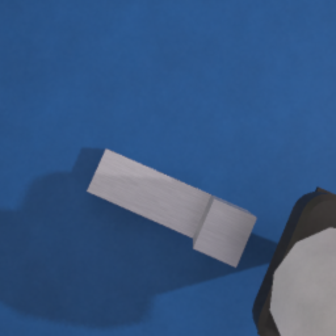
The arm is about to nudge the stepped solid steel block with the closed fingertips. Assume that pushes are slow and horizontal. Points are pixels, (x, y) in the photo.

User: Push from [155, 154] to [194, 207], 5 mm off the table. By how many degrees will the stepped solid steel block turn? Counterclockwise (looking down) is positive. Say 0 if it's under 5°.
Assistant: 21
